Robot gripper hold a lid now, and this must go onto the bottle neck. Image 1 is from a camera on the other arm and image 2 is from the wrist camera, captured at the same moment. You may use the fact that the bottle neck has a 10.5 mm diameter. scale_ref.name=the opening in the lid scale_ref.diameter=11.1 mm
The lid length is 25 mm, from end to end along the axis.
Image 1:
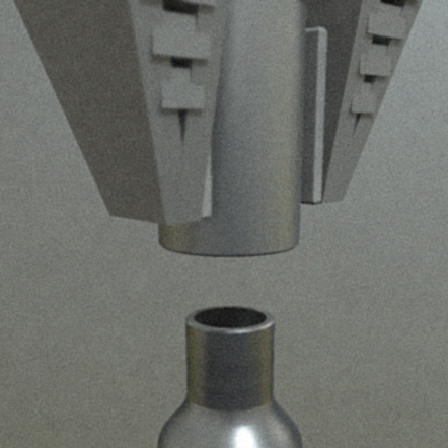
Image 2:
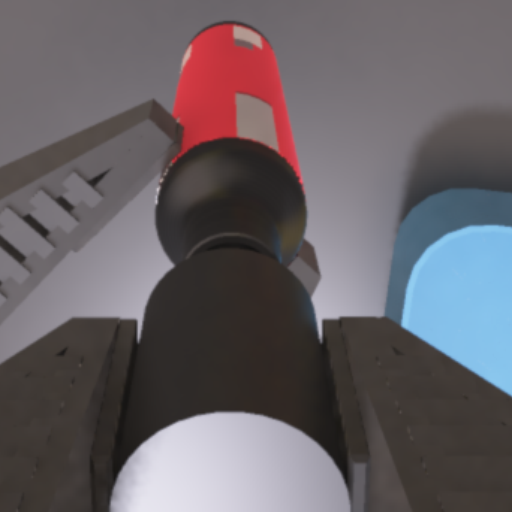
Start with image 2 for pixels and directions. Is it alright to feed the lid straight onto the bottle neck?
Yes. It's lined up and straight, so slide it straight on.
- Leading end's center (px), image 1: (229, 243)
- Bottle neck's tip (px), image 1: (230, 317)
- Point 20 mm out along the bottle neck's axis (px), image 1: (230, 141)
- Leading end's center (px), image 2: (229, 326)
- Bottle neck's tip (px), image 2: (231, 281)
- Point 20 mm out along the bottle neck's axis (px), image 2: (232, 397)
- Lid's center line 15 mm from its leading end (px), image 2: (229, 427)
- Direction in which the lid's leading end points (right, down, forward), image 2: [0.00, -0.26, 0.97]
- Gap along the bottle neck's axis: 9 mm
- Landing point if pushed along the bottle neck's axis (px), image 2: (229, 282)
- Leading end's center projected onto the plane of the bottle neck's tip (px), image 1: (229, 317)
